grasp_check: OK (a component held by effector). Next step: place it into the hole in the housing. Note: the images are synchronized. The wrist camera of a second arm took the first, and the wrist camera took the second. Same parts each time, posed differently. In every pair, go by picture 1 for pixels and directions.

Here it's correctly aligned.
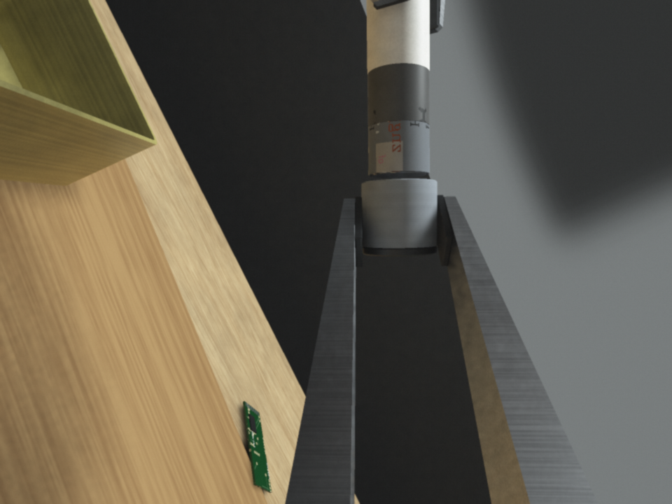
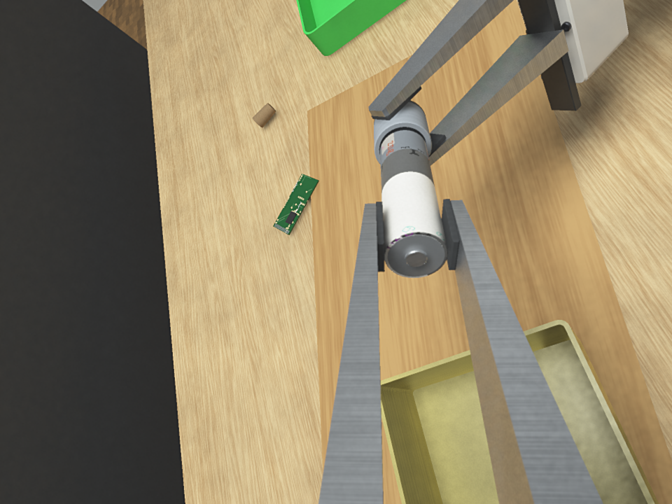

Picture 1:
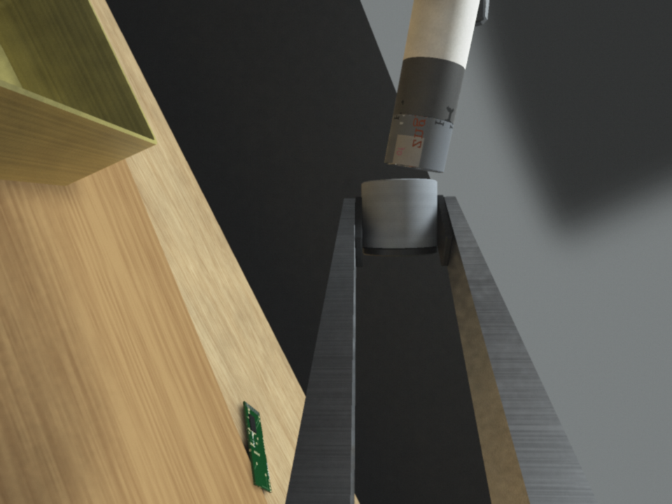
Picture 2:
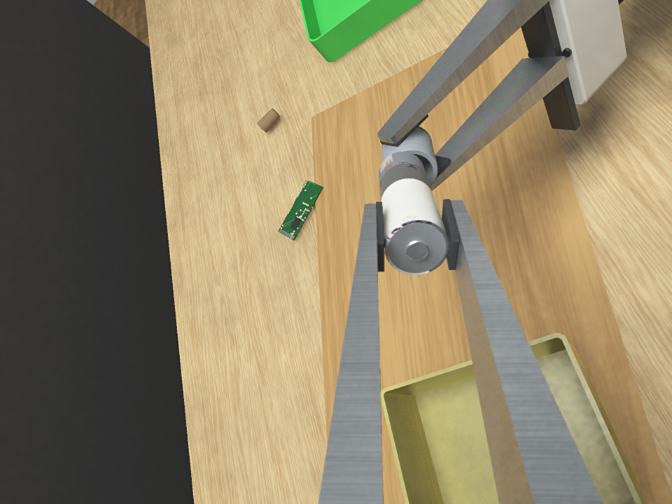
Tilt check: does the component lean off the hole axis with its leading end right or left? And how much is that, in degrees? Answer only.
Left, 11°

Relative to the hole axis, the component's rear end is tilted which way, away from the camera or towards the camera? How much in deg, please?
Towards, 5°

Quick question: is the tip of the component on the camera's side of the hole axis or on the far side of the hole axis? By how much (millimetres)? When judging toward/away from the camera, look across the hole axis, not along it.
Far side, 3 mm
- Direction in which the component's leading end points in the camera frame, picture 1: [-0.16, 0.97, 0.20]
